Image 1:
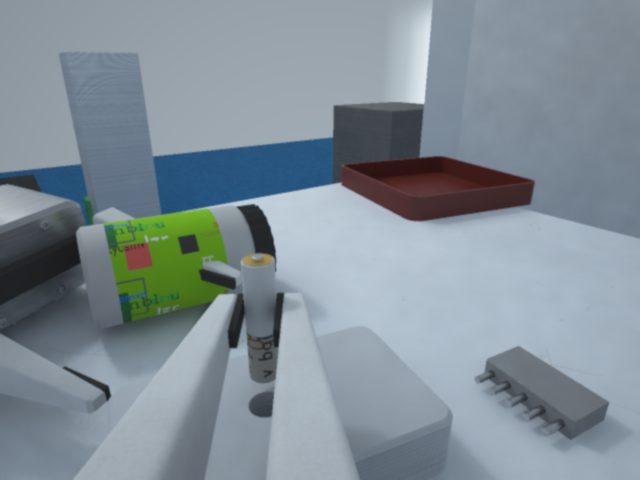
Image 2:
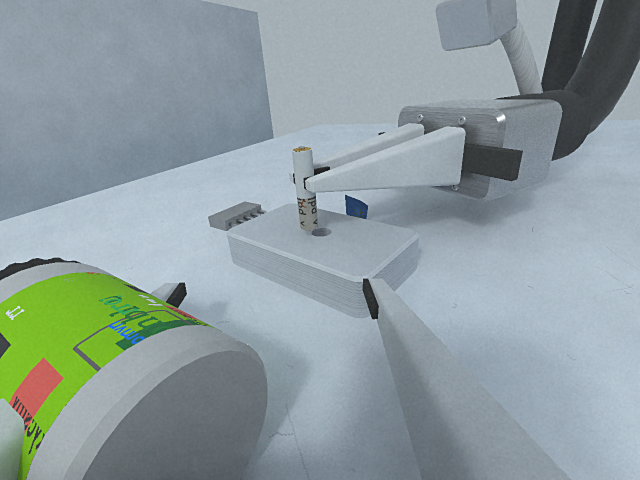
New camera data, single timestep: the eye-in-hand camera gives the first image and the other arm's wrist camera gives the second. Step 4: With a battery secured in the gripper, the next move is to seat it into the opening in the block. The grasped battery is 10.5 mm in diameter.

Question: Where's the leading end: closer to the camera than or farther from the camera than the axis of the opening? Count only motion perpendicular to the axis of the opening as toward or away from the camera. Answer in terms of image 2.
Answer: closer
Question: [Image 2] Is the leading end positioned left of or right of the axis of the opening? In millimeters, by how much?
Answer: left, 7 mm
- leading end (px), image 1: (264, 374)
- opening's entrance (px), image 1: (266, 404)
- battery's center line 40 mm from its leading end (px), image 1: (258, 271)
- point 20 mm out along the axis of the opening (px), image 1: (263, 354)
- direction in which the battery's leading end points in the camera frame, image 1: [0.00, 0.93, 0.37]
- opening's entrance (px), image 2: (321, 232)
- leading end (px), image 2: (309, 227)
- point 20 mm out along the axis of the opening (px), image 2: (318, 200)
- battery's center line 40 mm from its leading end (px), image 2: (302, 156)
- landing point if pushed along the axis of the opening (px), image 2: (310, 236)
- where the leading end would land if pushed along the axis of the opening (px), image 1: (265, 387)
